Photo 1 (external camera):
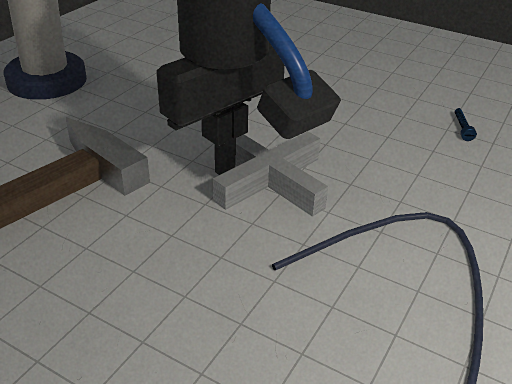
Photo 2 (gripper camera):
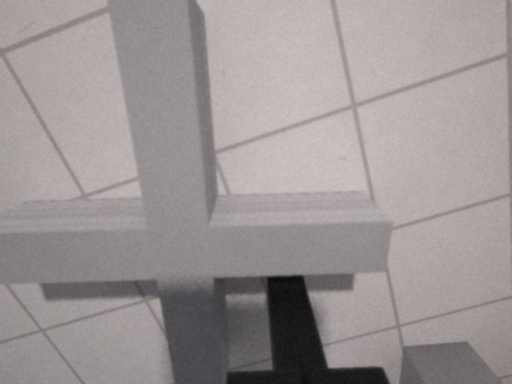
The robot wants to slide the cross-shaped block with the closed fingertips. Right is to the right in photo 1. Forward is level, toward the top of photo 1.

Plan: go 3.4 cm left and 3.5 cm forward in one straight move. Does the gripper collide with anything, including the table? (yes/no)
no
